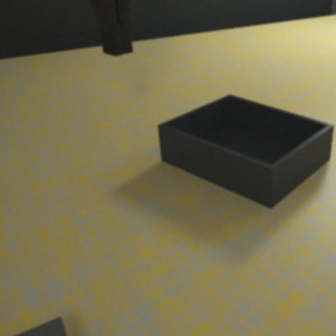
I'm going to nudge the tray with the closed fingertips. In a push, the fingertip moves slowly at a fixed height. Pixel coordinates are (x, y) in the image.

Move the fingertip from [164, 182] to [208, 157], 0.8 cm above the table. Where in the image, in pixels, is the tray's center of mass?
[247, 148]

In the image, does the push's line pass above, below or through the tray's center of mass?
Above it

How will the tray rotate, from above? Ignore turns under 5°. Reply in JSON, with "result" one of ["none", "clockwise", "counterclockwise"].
{"result": "clockwise"}
